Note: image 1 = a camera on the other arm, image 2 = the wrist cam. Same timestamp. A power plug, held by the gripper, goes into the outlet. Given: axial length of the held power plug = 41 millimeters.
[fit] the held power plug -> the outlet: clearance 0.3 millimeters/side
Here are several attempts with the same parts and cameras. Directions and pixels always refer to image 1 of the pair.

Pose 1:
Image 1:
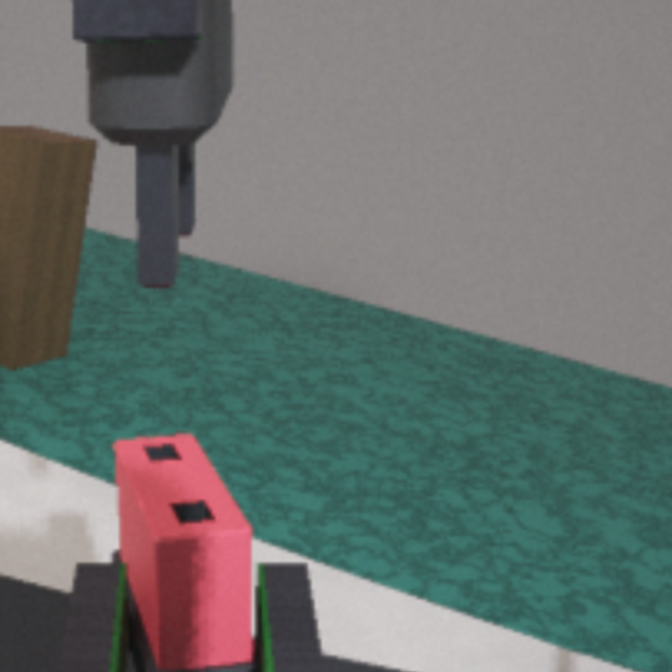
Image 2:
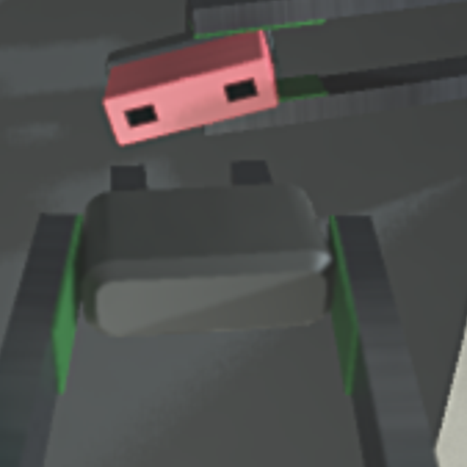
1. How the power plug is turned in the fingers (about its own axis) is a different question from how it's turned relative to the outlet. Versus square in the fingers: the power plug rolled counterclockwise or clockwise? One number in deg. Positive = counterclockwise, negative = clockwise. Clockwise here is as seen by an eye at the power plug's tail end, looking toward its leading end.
0.1

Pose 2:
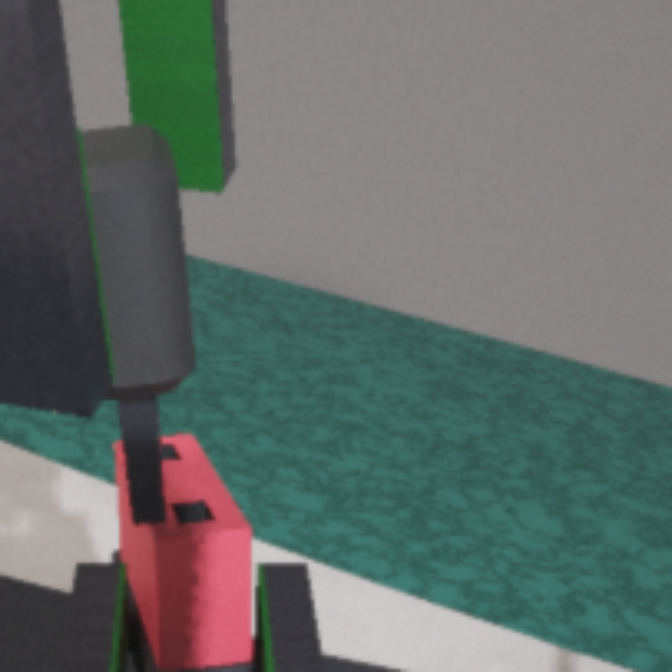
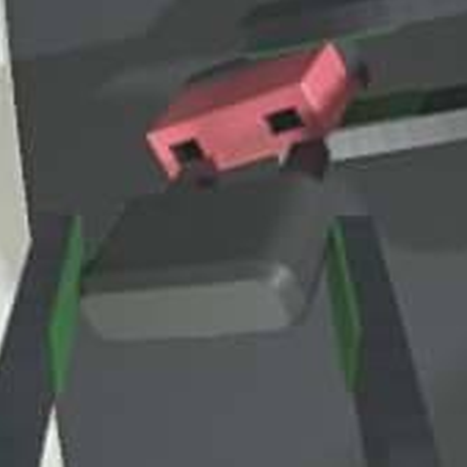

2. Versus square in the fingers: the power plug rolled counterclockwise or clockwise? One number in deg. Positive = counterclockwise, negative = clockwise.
23.5

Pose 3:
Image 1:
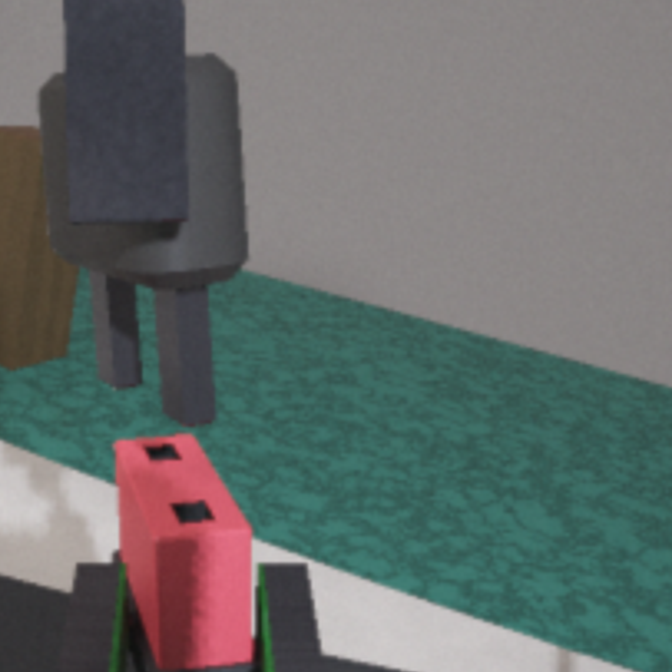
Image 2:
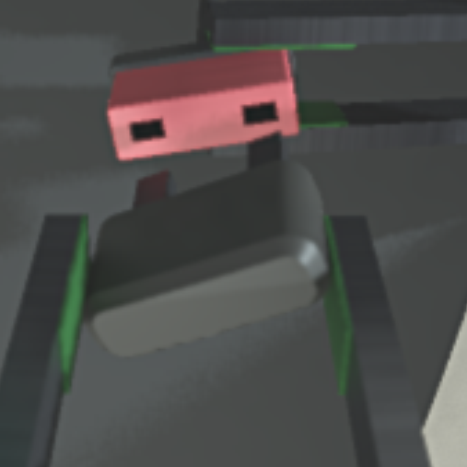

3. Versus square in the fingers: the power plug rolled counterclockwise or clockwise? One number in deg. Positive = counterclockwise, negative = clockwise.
23.8

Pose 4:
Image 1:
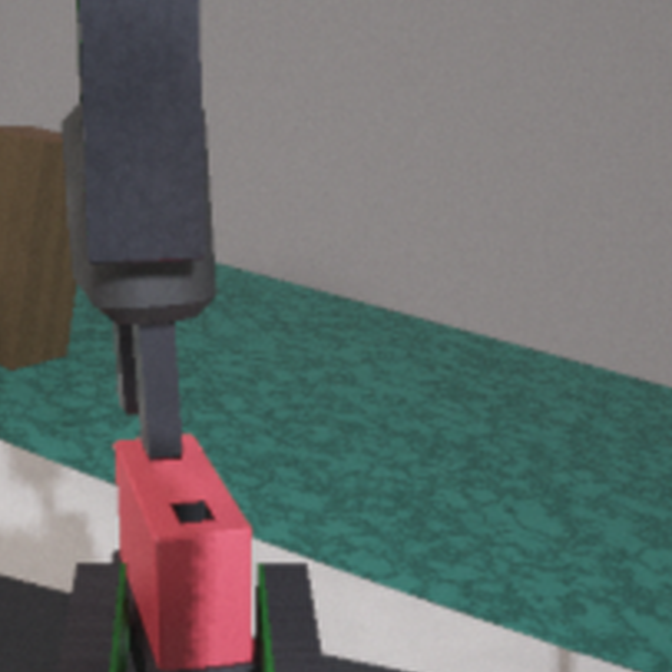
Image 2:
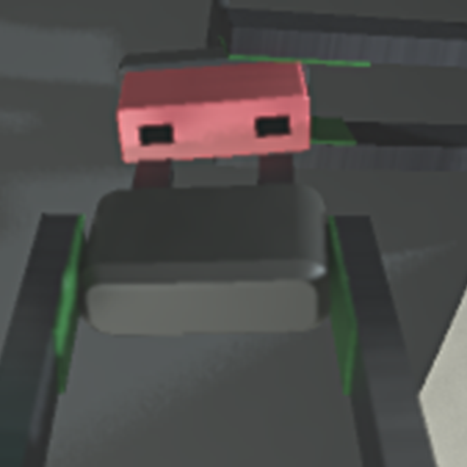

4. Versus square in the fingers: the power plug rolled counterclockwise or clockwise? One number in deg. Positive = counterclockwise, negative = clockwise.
4.8
